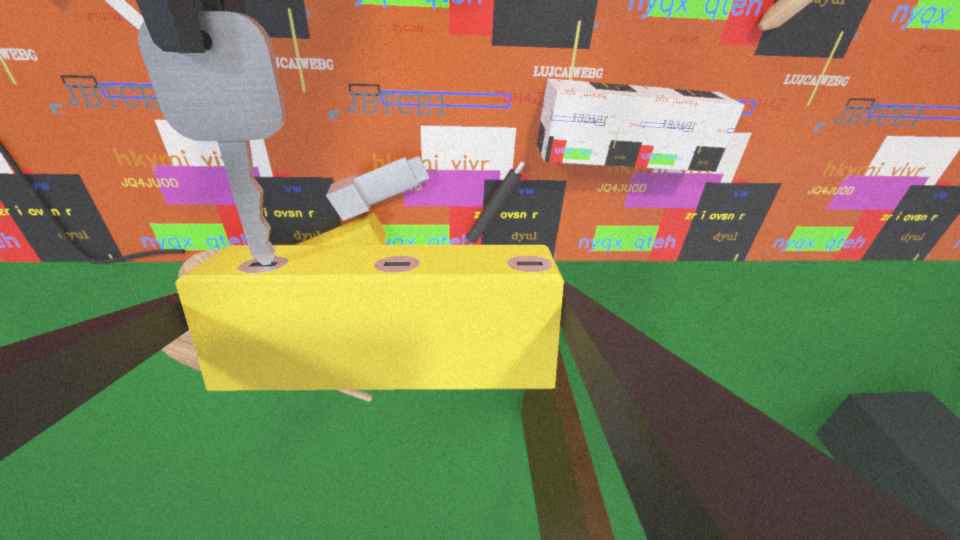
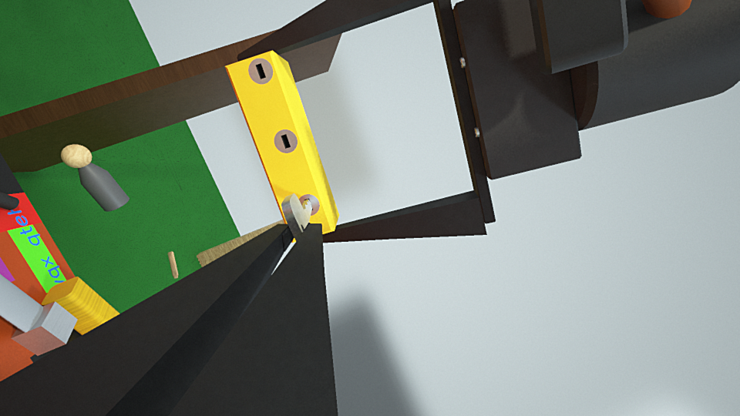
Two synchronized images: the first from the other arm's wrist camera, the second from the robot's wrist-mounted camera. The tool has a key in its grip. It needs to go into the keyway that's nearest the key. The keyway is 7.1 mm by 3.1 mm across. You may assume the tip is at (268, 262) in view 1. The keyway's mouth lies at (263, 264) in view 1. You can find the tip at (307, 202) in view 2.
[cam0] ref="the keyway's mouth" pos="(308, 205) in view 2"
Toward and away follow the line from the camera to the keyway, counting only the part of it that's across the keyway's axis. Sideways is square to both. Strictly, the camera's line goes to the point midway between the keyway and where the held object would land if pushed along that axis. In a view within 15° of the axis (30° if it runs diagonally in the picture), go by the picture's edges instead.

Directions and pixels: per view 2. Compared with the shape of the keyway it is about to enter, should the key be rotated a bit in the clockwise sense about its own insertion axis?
Yes
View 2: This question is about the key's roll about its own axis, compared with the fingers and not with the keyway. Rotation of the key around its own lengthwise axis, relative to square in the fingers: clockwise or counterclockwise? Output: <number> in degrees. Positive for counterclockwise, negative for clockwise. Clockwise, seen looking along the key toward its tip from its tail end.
21
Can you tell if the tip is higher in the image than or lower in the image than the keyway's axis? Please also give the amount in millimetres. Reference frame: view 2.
Higher, 1.6 mm
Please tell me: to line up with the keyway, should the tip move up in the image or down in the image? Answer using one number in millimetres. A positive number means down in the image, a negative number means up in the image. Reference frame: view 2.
1.6
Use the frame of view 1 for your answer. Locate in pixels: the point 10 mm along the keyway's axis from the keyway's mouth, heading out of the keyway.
(256, 229)
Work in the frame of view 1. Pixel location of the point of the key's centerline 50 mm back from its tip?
(212, 61)
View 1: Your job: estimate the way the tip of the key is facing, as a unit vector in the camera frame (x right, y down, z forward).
[0.01, 0.87, 0.49]
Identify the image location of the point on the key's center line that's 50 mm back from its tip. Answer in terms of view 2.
(300, 227)
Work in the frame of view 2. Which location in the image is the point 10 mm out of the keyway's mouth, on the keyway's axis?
(305, 209)
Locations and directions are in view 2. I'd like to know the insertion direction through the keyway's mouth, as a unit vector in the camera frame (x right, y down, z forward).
[0.00, -0.25, 0.97]
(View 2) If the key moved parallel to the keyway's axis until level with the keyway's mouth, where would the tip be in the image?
(308, 202)
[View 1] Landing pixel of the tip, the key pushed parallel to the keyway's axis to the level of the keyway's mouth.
(268, 264)
